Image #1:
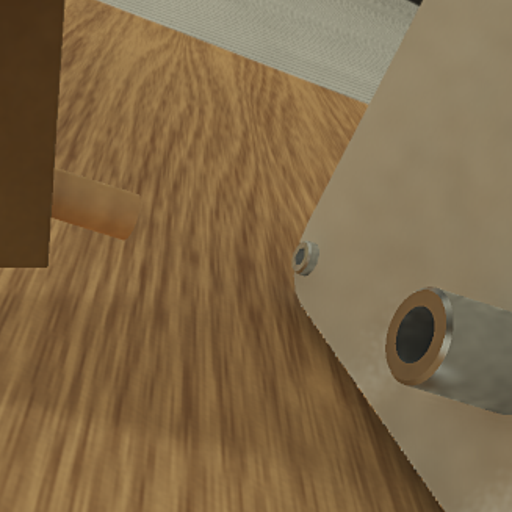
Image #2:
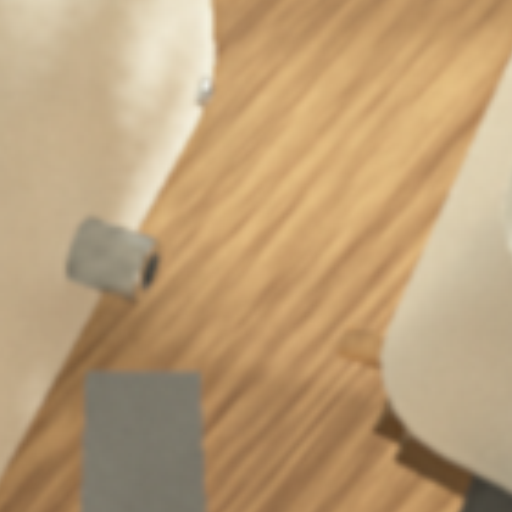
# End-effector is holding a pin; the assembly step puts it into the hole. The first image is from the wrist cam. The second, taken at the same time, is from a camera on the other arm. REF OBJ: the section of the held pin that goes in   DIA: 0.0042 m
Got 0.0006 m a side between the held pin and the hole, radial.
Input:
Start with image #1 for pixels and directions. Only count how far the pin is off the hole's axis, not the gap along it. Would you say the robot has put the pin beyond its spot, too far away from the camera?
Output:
Yes
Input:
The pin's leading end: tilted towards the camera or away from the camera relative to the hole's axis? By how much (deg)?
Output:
0°
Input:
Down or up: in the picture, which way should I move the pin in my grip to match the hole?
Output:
down
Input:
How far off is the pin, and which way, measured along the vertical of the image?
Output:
2.4 mm toward the top
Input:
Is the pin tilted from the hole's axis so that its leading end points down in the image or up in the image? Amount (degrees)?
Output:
0°
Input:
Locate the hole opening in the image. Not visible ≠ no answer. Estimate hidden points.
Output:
[414, 334]
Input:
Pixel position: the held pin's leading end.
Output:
[130, 217]
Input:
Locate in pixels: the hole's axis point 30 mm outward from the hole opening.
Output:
[106, 238]
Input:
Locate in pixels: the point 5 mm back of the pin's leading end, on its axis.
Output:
[77, 200]
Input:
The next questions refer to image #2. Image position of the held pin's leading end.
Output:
[343, 340]
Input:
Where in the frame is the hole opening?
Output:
[150, 272]
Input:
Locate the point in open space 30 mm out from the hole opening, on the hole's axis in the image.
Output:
[361, 342]
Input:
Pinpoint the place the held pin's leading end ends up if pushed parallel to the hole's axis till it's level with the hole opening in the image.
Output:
[143, 273]
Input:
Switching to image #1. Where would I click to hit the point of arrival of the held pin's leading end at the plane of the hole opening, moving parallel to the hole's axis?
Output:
[416, 307]
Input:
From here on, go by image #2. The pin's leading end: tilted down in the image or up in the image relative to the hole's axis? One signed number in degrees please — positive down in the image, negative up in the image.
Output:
0
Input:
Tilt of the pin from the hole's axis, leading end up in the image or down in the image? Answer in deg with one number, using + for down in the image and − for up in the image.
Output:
0
